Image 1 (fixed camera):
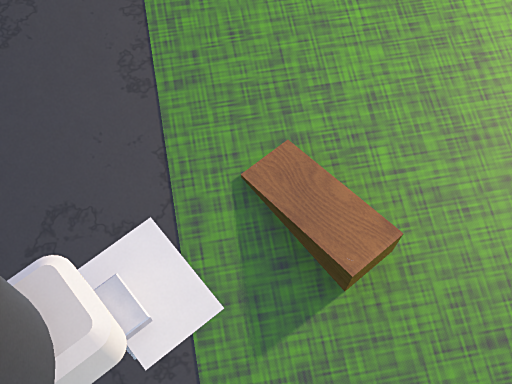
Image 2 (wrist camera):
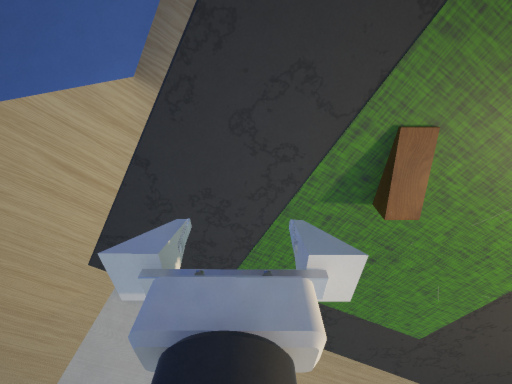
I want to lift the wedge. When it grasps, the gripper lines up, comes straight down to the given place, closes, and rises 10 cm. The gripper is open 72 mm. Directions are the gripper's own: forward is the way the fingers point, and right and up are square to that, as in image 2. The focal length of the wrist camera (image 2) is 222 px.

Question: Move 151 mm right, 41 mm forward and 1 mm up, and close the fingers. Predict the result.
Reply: The fingers miss it, and close on air.

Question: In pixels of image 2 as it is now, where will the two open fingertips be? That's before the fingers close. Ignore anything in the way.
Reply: (371, 194) and (452, 194)

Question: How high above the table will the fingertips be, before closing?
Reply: 24 mm

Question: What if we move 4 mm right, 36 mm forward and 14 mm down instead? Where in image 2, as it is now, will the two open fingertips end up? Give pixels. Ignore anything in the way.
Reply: (207, 208) and (286, 209)

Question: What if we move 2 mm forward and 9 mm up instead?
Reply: (190, 211) and (290, 212)
